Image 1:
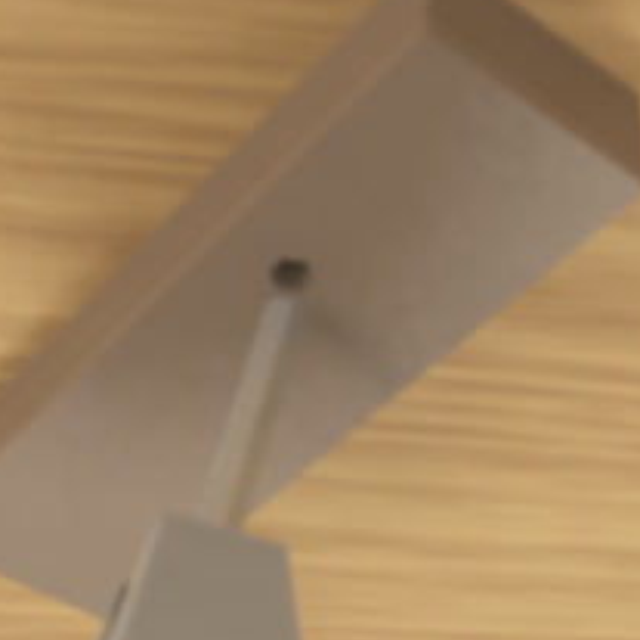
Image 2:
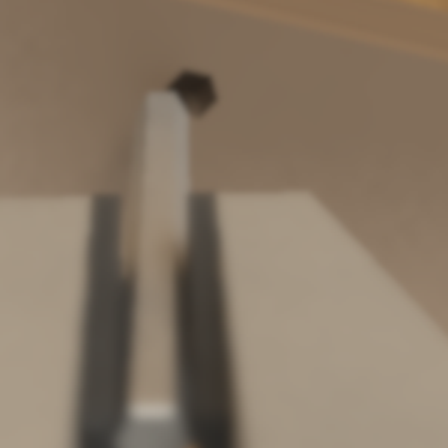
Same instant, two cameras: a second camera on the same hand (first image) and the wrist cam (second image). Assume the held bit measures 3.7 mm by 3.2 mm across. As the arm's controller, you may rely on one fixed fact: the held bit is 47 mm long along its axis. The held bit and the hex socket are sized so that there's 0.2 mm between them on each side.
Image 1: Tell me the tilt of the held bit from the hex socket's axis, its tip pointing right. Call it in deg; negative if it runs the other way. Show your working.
Tip at (287, 311)
20 mm back along its center line: (228, 494)
If it were straight, that would be at (259, 502)
The difference has a component of 31.1 px left
At about 13.57 px/mm, that's 31.1 / 13.57 = 2.3 mm
Its back end leans asin(2.3 / 20) = 7° that way, so its tip points right
Final answer: 7

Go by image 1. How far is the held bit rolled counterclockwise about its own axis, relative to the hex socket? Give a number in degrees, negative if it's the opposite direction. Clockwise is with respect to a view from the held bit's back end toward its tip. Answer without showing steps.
15

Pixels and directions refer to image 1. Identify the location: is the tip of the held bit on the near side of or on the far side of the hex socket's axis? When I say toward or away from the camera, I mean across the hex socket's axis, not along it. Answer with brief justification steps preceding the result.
Image 1: tip at (287, 311), hex socket at (292, 275)
Image 2: tip at (161, 113), hex socket at (191, 94)
Let g be the gap along the axis, d the offset away from image 1's camera, and s the offset to the right in image 1
s ≈ 0.0 mm
In image 1 it looks 3.0 mm out along the axis: 0.7 g + 0.71 d = 3.0
In image 2 it looks -2.3 mm across the axis (right is positive): -0.98 d + 0.19 s = -2.3
Solving: g = 1.9 mm, d = 2.3 mm
Final answer: far side

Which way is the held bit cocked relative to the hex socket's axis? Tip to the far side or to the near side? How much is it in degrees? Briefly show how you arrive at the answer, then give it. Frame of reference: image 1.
If it were straight, the held bit would be seen about 46° from end-on
It's seen about 46° from end-on
Its back end leans 46 - 46 = 0°
Final answer: 0°
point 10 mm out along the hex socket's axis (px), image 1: (279, 364)
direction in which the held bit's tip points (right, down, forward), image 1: [0.12, -0.69, 0.72]
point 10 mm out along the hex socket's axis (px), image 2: (196, 154)
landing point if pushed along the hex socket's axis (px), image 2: (161, 102)
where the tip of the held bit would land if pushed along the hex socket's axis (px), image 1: (289, 295)

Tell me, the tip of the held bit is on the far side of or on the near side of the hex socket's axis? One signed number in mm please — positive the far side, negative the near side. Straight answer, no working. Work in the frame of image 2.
0.5
